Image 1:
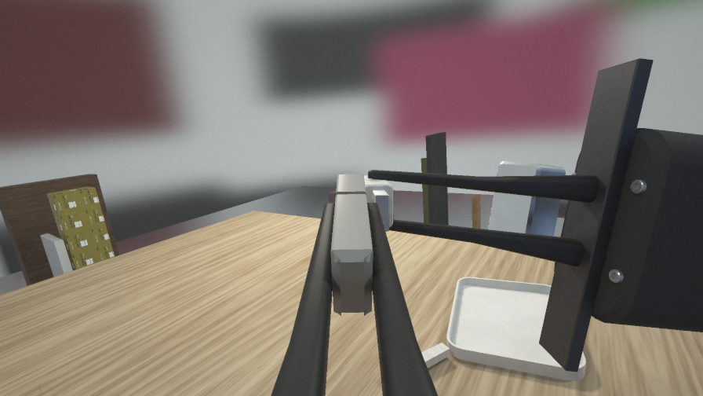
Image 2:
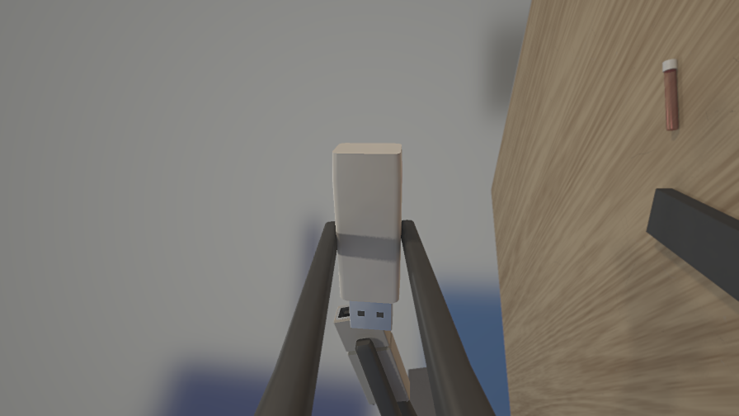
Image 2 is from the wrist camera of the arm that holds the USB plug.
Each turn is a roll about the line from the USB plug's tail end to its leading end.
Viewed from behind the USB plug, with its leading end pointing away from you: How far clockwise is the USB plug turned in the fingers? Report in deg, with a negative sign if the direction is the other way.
+8
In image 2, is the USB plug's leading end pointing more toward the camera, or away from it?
Away
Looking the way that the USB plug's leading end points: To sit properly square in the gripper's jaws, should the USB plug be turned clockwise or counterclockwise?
Counterclockwise
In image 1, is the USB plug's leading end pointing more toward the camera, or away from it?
Toward
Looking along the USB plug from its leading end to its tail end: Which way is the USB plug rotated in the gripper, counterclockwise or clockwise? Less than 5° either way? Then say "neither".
Counterclockwise
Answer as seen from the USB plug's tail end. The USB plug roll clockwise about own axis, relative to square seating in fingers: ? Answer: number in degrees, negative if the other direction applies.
+8
